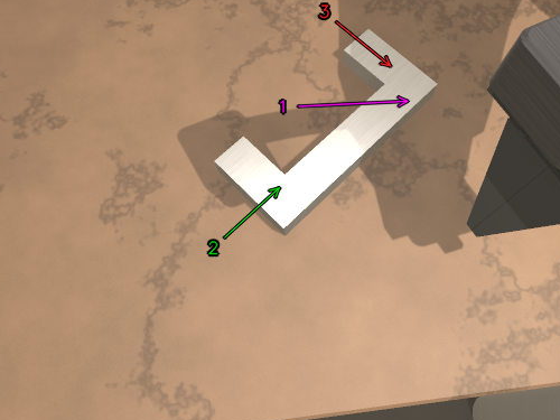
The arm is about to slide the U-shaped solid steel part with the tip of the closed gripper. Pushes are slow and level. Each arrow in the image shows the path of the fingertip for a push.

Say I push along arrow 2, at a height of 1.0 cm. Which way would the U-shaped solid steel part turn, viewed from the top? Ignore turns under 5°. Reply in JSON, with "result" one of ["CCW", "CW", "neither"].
{"result": "neither"}
